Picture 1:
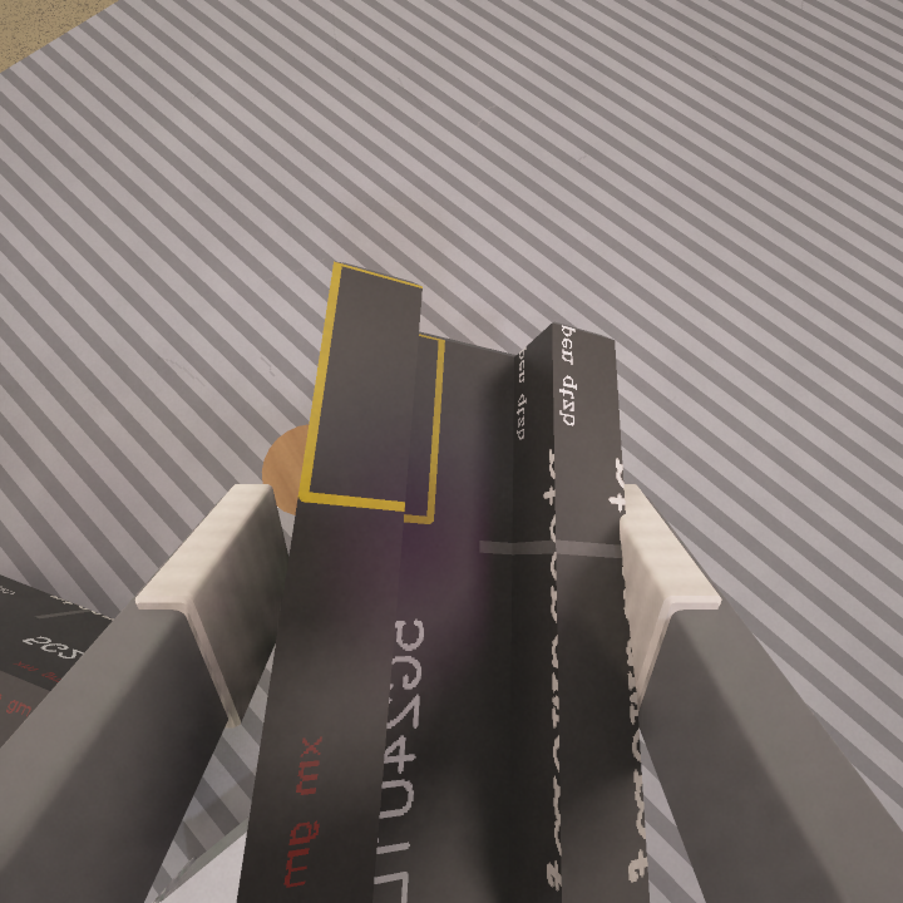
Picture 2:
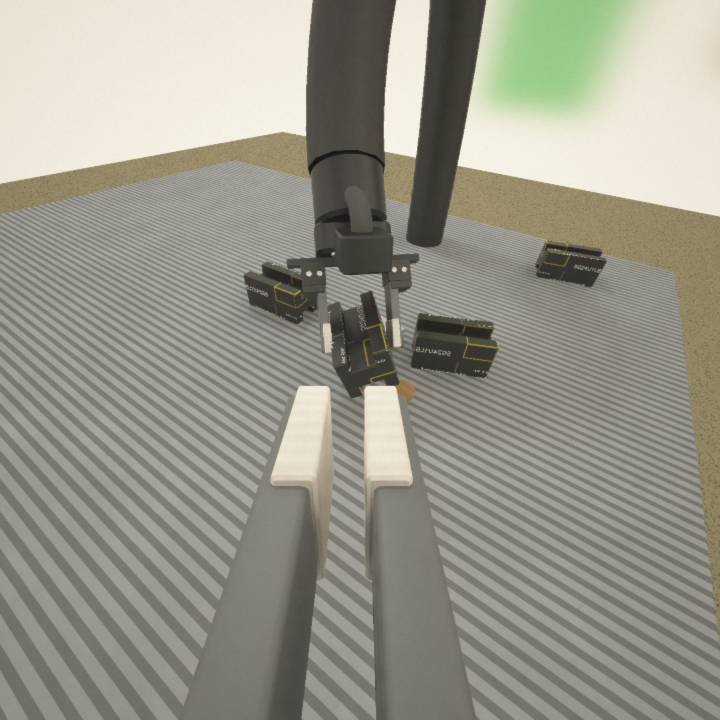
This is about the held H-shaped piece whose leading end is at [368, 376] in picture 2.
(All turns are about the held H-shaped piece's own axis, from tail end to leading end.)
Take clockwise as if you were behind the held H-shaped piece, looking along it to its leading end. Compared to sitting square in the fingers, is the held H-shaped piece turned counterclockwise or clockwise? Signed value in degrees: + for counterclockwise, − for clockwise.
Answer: -20

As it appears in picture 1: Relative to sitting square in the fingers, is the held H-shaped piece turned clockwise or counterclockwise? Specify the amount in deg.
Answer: clockwise, 20 degrees
